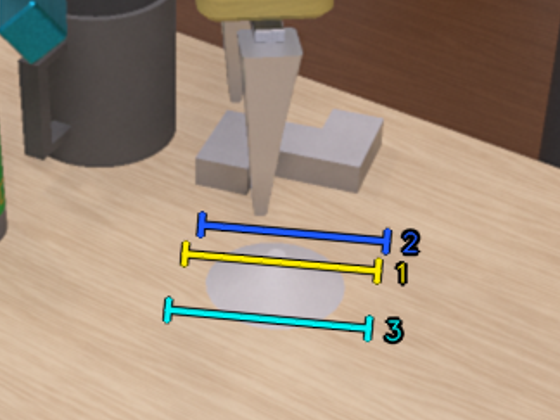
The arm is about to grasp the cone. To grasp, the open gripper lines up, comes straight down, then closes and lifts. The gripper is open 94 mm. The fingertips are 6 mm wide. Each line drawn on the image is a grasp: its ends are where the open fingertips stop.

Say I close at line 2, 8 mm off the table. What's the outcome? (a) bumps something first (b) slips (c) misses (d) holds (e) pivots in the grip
c
